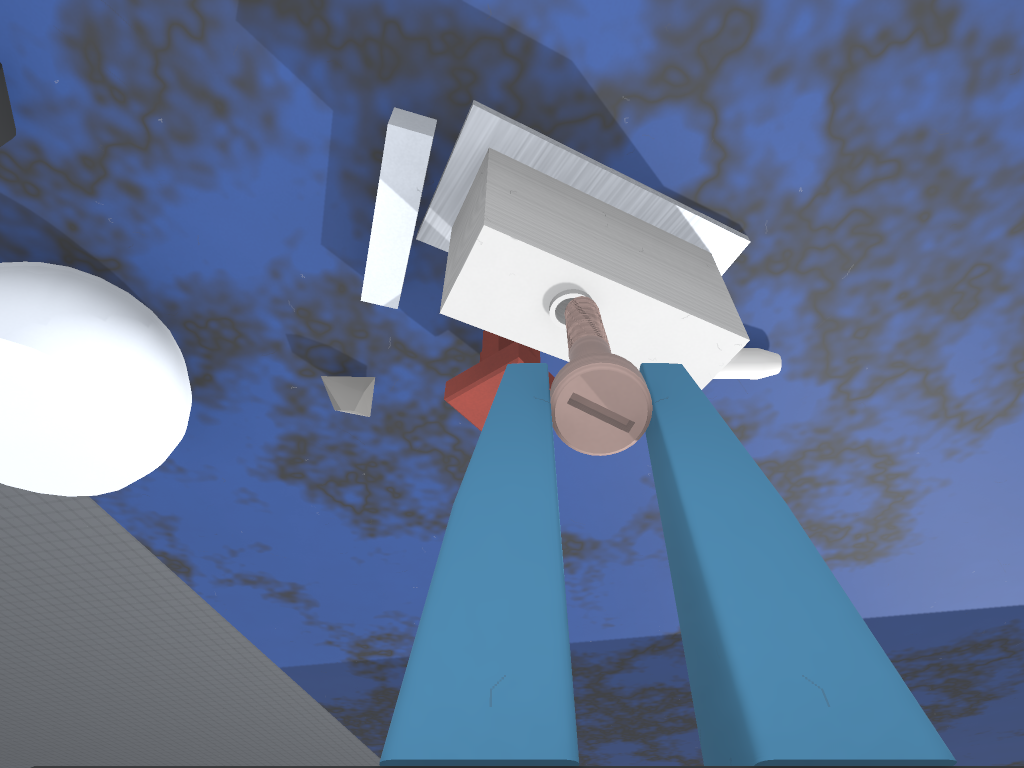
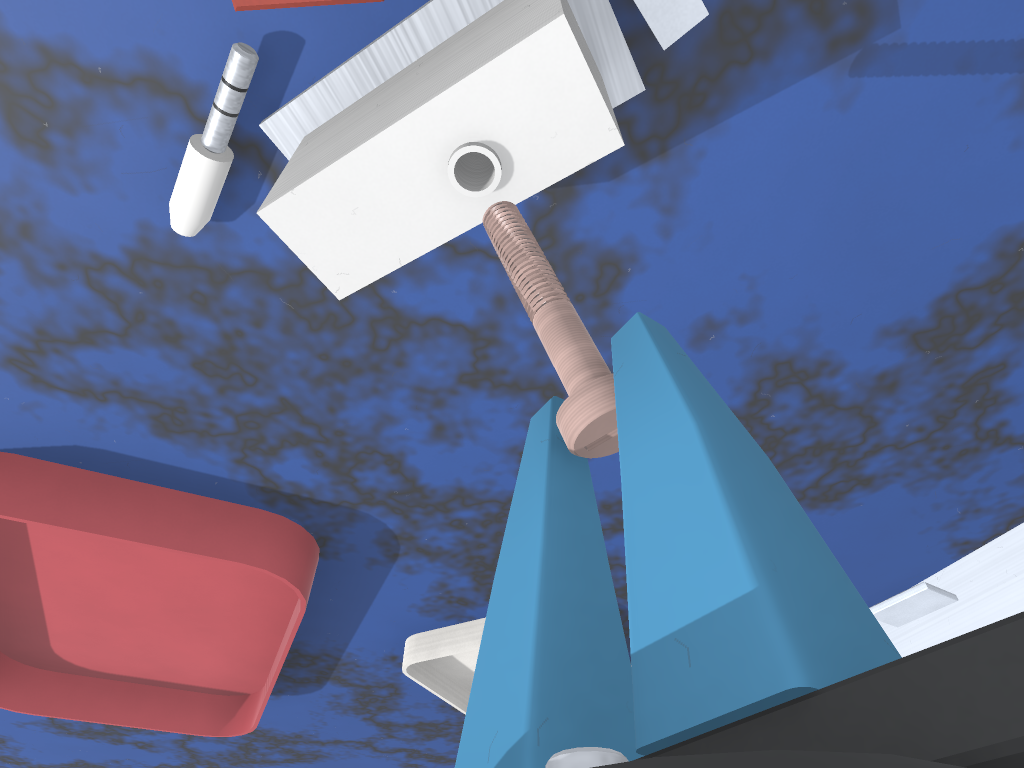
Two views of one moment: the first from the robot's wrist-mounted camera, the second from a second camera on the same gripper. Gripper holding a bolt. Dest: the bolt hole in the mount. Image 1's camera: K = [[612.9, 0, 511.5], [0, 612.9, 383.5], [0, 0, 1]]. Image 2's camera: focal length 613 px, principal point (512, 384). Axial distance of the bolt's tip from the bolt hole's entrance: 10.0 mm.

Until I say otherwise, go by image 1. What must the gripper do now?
Tilt the bolt's back end 21 deg away from the viewer, pivoting on its tip. Move the bolt 2.3 mm to the left and 7.0 mm away from the viewer. Then slide it straight in.
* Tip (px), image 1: (581, 312)
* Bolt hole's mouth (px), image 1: (572, 312)
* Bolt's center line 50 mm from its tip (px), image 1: (598, 399)
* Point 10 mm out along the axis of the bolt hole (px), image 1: (575, 337)
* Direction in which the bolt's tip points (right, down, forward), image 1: [0.05, -0.38, 0.92]
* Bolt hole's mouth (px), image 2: (474, 172)
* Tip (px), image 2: (500, 216)
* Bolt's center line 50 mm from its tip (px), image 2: (601, 406)
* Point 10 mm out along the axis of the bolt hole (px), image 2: (472, 194)
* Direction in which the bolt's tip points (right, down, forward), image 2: [-0.33, -0.75, 0.57]
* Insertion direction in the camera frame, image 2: [0.00, -0.69, 0.73]
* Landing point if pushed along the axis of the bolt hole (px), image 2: (500, 194)
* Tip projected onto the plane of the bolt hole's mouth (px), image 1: (578, 287)
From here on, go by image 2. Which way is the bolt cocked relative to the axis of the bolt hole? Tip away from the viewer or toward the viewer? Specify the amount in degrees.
Toward, 8 deg
